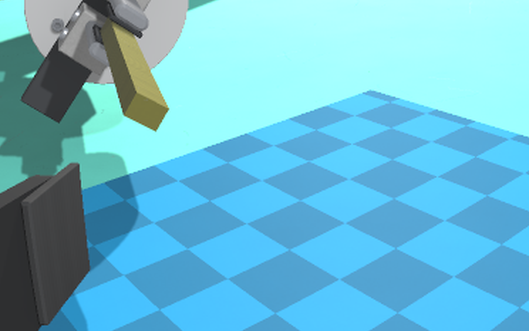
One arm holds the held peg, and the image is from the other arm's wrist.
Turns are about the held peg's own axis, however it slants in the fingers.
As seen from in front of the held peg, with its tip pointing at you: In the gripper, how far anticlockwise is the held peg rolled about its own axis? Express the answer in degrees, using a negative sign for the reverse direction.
4
